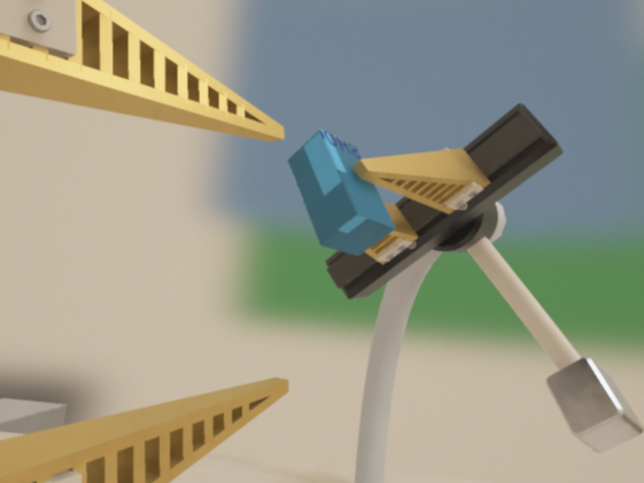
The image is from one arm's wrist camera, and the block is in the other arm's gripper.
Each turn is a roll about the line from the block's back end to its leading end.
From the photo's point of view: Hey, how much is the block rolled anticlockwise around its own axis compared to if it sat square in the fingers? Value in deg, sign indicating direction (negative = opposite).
-5
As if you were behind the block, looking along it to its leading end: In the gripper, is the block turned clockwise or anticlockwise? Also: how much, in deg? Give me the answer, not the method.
anticlockwise, 5°
